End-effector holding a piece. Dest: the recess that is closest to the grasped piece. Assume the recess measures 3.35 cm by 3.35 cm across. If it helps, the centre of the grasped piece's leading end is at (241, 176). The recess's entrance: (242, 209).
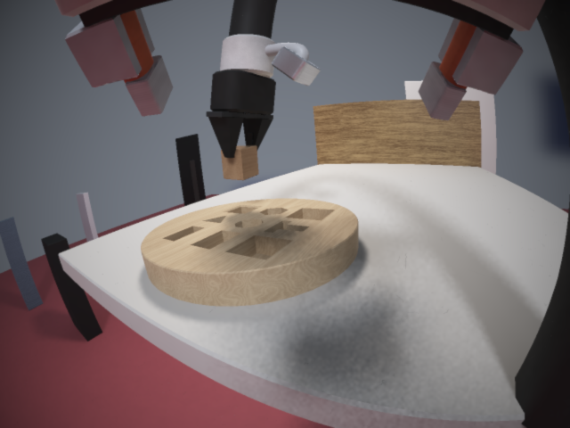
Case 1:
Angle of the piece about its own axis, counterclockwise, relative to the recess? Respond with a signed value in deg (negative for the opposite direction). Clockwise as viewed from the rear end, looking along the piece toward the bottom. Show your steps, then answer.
Across its bottom, its midline runs from (232, 176) to (251, 177)
Matched to the recess, that would run from (232, 176) to (250, 177)
So it's rolled about 0°
=> 0
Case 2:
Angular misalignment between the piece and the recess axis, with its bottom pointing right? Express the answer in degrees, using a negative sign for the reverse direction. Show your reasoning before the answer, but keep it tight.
Bottom at (241, 176)
30 mm back along its center line: (239, 152)
If it were straight, that would be at (238, 152)
The difference has a component of 0.4 px right
At about 0.82 px/mm, that's 0.4 / 0.82 = 0.5 mm
Its rear end leans asin(0.5 / 30) = 1° that way, so its bottom points left
=> -1
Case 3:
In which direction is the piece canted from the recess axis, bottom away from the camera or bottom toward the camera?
away
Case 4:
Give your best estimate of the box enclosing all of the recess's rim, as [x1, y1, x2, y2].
[224, 205, 260, 213]
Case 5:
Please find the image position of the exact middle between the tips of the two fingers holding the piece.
(240, 156)
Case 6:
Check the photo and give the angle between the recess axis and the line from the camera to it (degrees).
77 deg
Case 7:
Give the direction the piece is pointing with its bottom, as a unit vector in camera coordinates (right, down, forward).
[0.05, 0.93, 0.37]
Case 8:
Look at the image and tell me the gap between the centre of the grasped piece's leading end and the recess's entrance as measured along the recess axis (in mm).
41.7 mm
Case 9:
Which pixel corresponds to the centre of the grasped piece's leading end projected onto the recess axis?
(238, 176)
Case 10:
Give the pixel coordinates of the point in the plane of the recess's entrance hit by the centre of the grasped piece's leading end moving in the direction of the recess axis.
(245, 209)
